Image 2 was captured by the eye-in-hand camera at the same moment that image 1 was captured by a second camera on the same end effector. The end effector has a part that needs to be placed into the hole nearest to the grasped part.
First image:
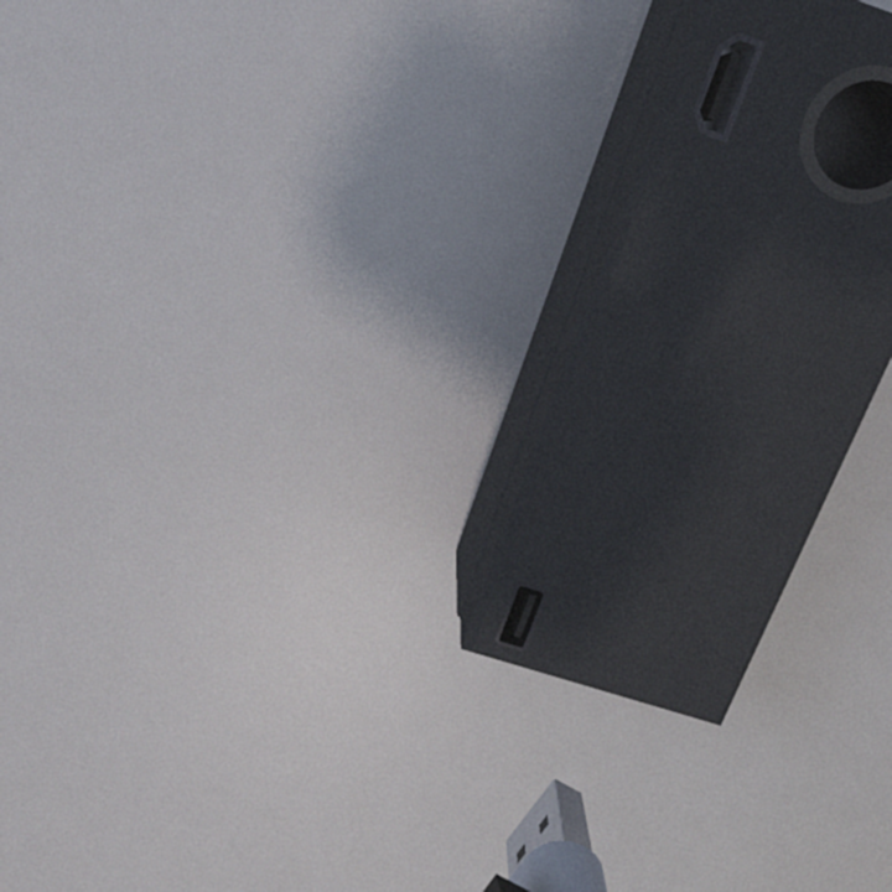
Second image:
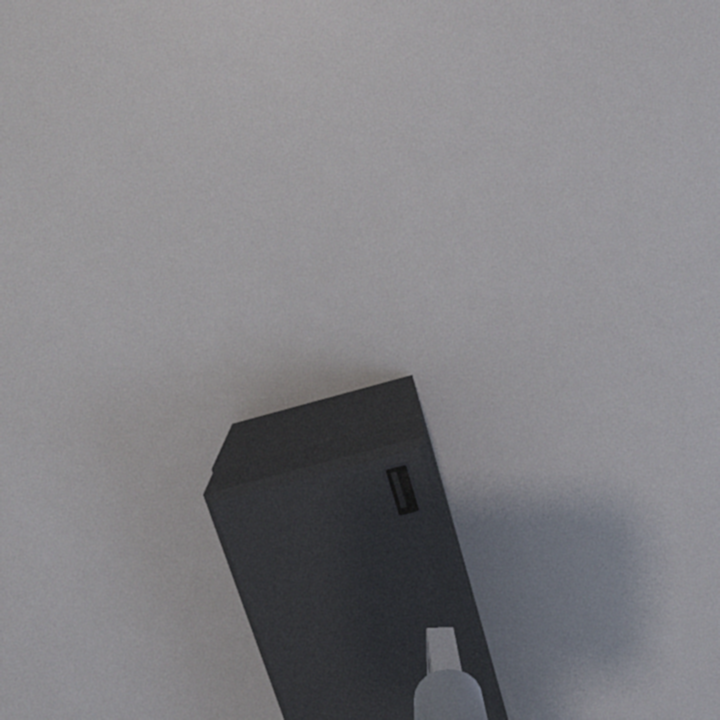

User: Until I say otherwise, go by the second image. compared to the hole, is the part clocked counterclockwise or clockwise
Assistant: clockwise

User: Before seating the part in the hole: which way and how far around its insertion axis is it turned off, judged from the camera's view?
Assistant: clockwise 13.6°

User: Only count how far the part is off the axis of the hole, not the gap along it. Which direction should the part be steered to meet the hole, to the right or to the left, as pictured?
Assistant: It should be steered to the left.

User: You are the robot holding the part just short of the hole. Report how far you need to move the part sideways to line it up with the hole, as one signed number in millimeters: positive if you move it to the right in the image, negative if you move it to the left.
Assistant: -3 mm

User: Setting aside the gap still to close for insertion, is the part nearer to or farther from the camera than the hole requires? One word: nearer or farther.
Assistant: farther

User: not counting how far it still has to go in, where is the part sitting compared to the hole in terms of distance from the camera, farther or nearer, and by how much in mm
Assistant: farther, 2 mm

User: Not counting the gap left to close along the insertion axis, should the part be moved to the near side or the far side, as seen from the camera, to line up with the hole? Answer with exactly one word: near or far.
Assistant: near
